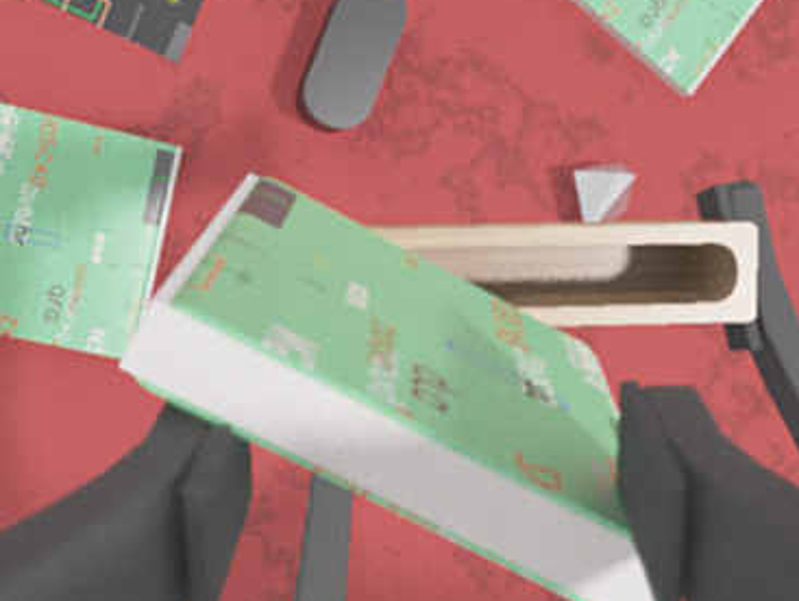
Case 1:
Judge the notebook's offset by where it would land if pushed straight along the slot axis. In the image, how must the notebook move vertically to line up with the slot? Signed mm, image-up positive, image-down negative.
+1.5 mm
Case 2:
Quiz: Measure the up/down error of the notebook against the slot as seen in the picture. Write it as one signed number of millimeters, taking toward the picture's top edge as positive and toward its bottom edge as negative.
-1.5 mm
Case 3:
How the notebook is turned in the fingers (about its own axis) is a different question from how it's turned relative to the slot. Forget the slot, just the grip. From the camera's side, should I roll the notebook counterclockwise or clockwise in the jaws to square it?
counterclockwise
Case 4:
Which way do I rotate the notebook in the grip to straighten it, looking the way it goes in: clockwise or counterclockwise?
counterclockwise
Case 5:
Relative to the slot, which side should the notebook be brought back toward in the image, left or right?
Right
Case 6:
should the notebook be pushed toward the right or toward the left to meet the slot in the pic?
toward the right
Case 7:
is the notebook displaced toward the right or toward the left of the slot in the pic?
toward the left
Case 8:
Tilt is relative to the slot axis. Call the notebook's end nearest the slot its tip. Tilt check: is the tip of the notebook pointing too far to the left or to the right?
right
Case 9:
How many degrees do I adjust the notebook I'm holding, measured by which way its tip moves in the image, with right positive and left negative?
-5°
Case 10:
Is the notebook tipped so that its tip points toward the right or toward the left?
Its tip points toward the right.
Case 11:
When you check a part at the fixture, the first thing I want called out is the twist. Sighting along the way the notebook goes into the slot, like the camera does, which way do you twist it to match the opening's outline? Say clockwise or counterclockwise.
counterclockwise
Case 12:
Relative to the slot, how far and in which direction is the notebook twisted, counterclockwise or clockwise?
It's twisted 29° clockwise.
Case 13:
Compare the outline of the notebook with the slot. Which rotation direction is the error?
Clockwise
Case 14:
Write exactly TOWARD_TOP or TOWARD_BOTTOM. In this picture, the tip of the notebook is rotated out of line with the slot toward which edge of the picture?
TOWARD_TOP
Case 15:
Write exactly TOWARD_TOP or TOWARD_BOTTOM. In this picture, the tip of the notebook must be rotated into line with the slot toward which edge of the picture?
TOWARD_BOTTOM
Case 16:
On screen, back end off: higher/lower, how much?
Lower, 10°
